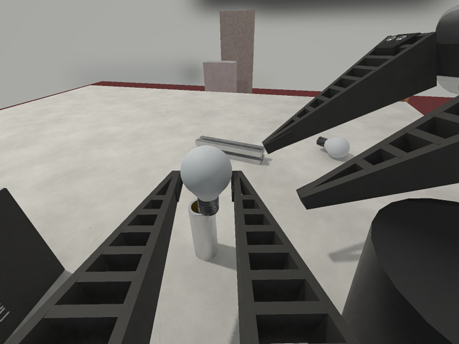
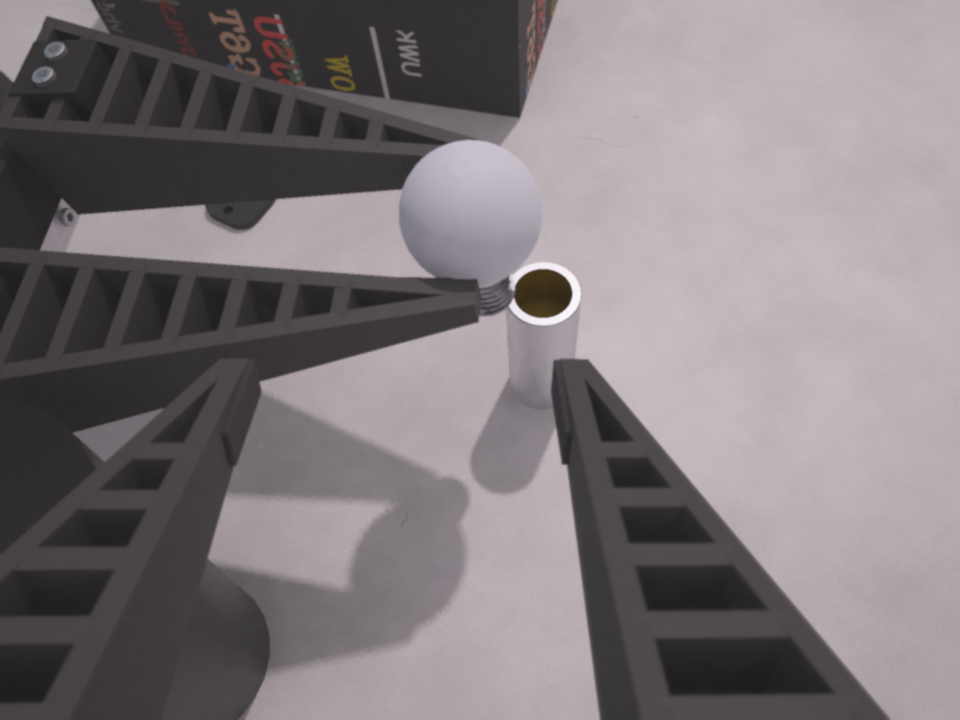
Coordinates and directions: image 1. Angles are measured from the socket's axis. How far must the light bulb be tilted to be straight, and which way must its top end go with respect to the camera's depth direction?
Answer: 3.5 degrees, top end away from the camera
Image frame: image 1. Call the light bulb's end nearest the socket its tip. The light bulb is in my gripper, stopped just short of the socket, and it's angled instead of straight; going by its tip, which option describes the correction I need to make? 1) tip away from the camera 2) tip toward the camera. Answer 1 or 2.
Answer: 2
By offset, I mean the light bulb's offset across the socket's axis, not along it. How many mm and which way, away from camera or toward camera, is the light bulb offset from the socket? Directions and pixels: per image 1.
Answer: 14 mm toward the camera.
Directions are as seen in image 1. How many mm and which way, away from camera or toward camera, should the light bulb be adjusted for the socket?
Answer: 14 mm away from the camera.
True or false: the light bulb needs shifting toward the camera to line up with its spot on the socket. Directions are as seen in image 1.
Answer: False
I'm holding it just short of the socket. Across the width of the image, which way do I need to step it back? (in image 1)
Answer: To the left.
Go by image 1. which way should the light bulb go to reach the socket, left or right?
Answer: left
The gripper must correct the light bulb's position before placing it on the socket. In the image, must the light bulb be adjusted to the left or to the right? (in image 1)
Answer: To the left
